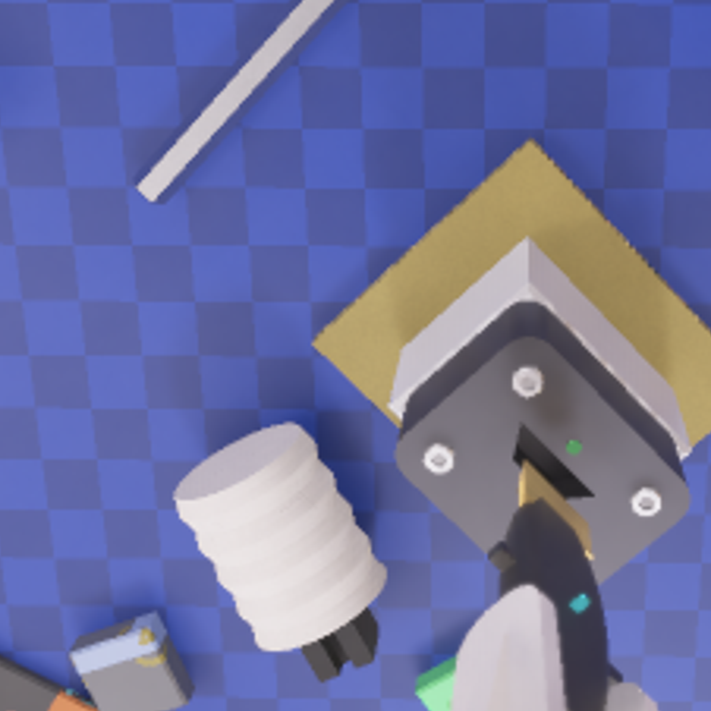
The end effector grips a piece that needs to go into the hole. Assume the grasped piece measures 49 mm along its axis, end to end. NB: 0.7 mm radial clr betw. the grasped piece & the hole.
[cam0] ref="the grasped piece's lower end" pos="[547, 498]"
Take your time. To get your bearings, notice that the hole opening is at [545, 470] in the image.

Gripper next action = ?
It's lined up and straight, so guide it straight in.
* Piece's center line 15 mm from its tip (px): [550, 553]
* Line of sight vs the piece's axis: 26°
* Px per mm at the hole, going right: 7.4
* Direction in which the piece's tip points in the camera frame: [0.02, -0.34, 0.94]
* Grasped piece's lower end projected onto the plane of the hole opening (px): [545, 470]
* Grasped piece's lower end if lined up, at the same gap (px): [547, 498]
